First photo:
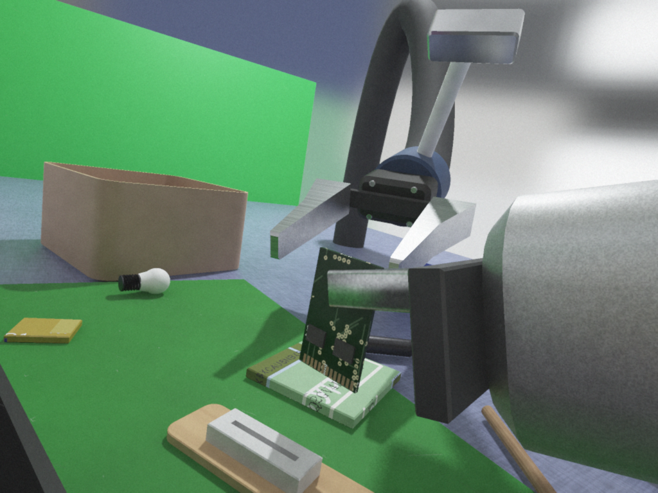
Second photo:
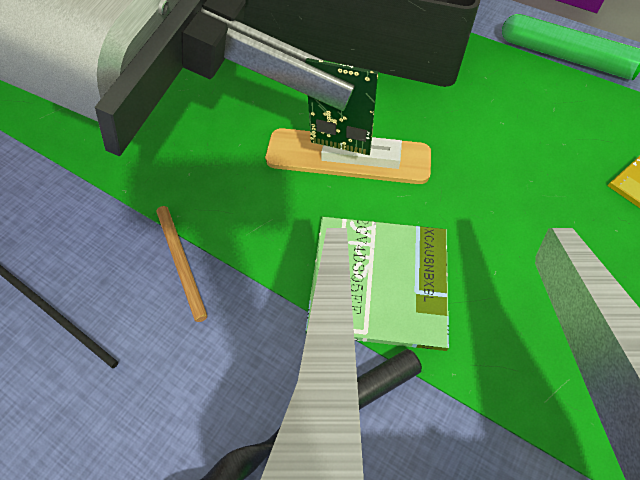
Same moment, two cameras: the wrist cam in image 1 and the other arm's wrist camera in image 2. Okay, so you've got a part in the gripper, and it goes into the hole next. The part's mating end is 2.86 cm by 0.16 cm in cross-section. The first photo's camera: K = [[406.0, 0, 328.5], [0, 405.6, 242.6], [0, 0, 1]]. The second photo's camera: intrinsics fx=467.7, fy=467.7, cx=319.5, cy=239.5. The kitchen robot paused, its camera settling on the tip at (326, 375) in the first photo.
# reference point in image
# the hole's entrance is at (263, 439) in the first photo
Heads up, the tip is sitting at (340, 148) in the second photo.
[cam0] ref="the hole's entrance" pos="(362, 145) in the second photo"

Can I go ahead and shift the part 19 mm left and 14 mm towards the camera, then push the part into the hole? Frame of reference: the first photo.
Not yet. Turn the part 10° counterclockwise, as seen from its rear end. Then make that move, and guide it straight in.
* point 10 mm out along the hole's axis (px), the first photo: (267, 414)
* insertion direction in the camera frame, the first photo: [-0.16, 0.97, 0.16]
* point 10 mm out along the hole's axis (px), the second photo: (363, 132)
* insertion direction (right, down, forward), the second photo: [0.01, 0.51, 0.86]
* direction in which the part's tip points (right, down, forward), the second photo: [0.03, 0.50, 0.87]
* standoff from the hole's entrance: 21 mm
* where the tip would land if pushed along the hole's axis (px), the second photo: (339, 175)
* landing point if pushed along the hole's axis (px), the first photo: (318, 424)
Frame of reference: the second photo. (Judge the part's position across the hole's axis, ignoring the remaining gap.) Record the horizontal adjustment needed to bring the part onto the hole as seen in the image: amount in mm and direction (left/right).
11 mm right
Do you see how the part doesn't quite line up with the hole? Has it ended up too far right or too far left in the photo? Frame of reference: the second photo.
It's ended up too far left.
